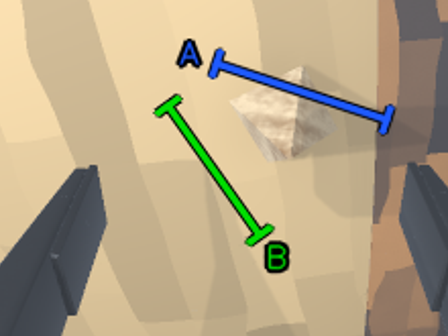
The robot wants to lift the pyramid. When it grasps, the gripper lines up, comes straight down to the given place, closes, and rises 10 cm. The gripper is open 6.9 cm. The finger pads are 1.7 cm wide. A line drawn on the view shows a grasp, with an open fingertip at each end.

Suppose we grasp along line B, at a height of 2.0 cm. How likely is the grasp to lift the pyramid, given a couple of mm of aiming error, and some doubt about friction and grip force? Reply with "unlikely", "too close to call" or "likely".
unlikely
